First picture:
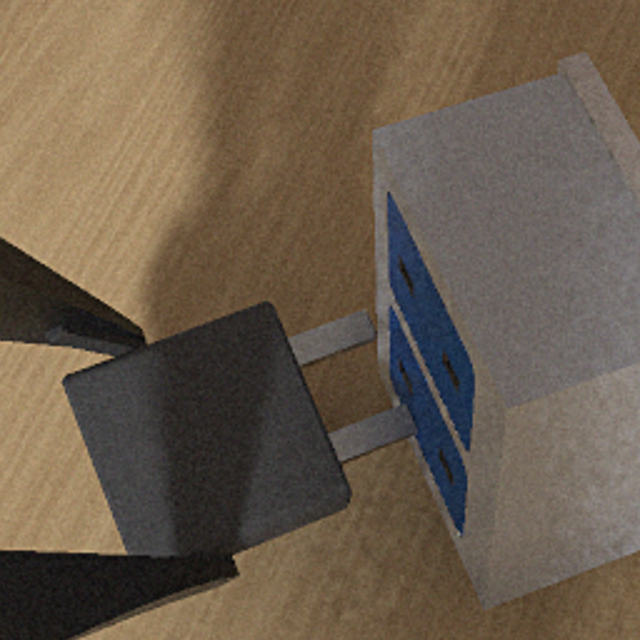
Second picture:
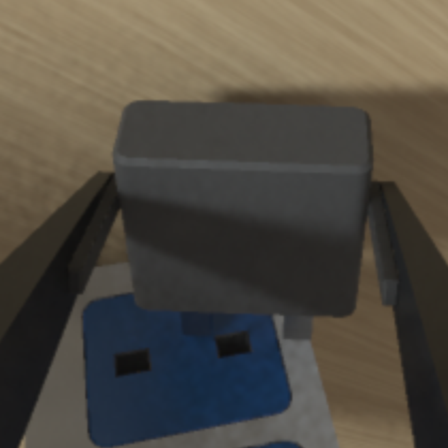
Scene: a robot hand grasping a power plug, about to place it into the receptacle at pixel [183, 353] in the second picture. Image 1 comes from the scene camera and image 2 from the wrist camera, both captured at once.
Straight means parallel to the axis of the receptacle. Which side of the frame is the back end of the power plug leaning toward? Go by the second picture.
Left

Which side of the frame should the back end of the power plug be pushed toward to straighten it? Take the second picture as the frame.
Right

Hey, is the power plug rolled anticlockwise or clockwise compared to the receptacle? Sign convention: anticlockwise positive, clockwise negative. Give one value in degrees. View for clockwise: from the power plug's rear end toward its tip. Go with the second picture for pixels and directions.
-14.8

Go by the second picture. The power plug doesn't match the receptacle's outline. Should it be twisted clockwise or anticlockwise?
anticlockwise

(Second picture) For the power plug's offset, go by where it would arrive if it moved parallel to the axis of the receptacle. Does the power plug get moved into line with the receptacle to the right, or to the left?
left

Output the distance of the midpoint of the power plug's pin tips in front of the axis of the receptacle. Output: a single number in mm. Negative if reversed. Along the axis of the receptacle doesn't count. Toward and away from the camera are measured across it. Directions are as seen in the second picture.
-4.2

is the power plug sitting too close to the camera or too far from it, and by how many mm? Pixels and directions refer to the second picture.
too far from the camera, 4.2 mm
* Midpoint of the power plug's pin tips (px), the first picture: (392,371)
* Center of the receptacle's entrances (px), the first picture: (425,421)
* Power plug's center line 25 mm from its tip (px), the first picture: (280,414)
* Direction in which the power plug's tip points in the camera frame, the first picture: [0.90, -0.35, 0.25]
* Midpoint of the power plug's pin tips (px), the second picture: (247,330)
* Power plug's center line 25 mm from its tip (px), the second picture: (246,262)
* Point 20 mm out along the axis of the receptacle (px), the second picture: (182,301)
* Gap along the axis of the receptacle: 1.7 mm
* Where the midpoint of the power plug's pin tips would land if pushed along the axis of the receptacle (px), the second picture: (247,335)
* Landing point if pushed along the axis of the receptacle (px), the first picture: (399,368)
